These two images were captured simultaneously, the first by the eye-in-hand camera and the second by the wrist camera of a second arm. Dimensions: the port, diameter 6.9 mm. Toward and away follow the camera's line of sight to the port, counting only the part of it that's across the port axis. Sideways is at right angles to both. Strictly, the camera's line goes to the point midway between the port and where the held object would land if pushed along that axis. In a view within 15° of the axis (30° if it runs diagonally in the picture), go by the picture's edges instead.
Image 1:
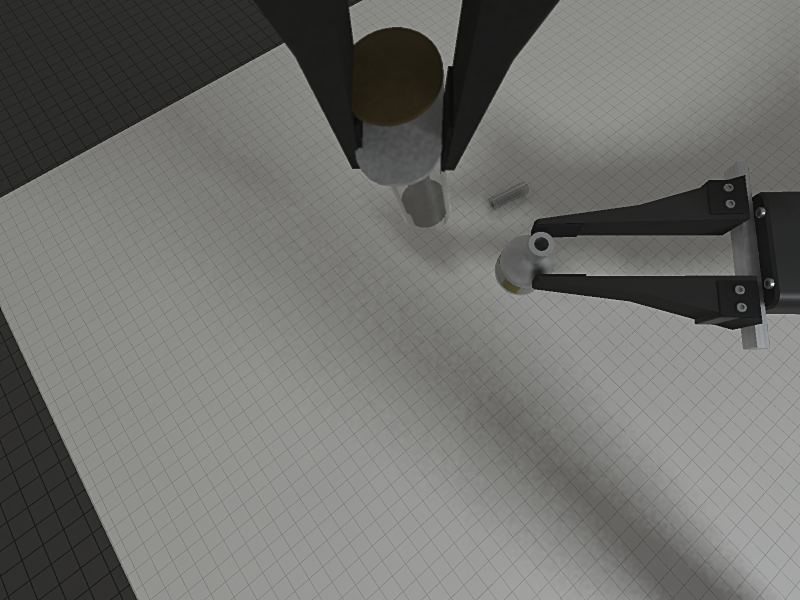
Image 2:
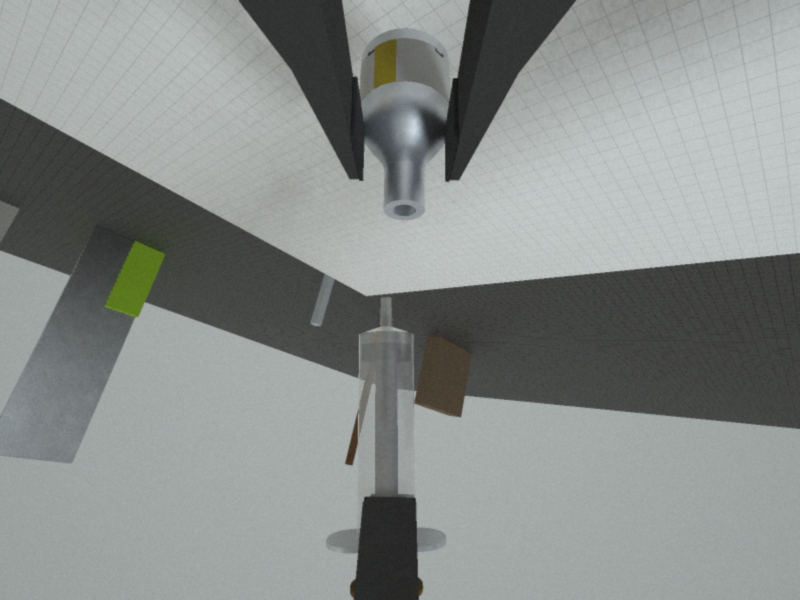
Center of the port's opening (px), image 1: x=541, y=244
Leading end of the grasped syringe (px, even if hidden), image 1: x=429, y=221
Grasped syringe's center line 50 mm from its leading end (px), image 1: x=416, y=173
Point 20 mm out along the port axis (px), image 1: x=552, y=229
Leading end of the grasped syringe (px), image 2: x=386, y=298
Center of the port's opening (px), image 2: x=404, y=210
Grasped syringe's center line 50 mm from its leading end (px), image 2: x=386, y=428
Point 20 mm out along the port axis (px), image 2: x=403, y=274
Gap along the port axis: 9.7 mm
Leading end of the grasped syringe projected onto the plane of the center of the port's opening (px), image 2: x=386, y=275
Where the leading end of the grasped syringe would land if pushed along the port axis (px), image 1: x=429, y=228
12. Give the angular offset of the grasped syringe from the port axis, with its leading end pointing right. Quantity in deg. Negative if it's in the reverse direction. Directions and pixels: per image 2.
-1.1
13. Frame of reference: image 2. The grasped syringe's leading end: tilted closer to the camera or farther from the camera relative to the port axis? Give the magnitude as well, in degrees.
Closer, 5.2°
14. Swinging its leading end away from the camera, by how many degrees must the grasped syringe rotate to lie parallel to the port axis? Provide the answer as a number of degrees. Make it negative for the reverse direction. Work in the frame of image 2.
5.2
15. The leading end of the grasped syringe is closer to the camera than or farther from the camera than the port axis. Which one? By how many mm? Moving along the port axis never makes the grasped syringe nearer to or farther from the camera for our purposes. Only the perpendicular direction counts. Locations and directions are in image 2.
Farther, 53.6 mm
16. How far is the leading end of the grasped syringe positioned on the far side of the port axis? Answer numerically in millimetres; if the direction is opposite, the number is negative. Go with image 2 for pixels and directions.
53.6
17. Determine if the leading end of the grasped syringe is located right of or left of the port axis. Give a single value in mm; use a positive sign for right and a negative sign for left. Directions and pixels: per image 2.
-5.7
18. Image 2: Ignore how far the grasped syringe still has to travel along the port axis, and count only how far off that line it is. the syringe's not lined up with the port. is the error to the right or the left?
to the left
